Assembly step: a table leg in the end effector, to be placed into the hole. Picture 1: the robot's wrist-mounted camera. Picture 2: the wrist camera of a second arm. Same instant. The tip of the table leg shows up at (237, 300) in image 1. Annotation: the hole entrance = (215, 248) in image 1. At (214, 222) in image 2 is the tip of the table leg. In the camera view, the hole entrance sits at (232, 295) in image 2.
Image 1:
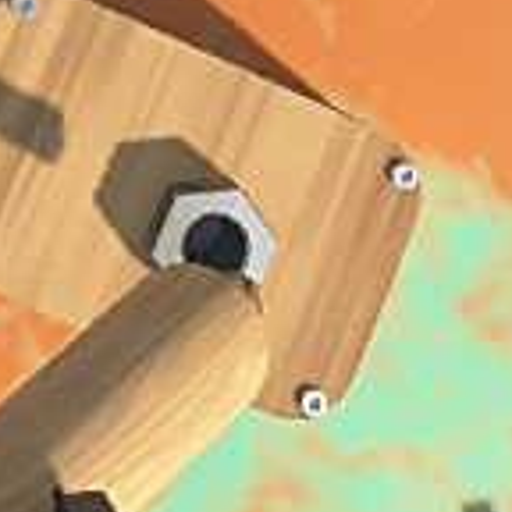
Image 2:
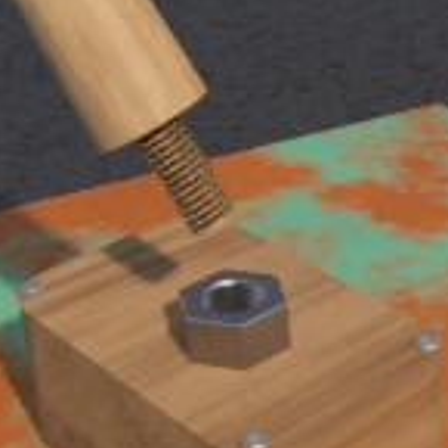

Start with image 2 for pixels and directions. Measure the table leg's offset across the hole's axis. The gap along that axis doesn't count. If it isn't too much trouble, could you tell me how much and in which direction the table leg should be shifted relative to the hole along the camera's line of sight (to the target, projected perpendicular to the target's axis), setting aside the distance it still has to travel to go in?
3 mm away from the camera
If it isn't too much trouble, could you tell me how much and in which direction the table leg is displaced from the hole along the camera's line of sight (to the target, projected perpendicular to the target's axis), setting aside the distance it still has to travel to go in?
3 mm toward the camera
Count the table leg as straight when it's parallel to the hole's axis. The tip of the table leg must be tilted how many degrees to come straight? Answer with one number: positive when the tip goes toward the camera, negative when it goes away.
-14°
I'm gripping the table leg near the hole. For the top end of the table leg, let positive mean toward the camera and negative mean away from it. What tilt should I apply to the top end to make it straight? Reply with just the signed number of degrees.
14
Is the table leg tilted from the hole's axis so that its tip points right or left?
right
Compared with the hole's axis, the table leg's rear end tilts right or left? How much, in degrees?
left, 25 deg
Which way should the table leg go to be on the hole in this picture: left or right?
right
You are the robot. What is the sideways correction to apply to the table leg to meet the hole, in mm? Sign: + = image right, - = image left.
+2 mm
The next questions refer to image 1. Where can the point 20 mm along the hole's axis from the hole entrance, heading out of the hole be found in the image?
(240, 278)
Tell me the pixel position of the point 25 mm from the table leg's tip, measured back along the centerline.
(188, 345)
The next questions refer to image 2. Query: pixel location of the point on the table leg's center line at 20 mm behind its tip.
(160, 131)
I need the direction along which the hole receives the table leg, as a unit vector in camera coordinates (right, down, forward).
[0.03, 0.89, 0.45]
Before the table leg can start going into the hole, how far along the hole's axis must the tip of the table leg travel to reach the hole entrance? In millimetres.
18 mm
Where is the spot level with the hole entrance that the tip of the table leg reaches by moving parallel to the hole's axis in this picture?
(222, 305)
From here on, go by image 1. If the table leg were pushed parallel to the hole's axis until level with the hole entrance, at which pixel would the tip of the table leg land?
(215, 272)
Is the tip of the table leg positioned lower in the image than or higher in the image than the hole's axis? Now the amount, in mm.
lower, 4 mm
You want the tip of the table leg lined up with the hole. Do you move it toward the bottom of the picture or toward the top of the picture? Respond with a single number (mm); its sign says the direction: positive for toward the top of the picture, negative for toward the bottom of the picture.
4
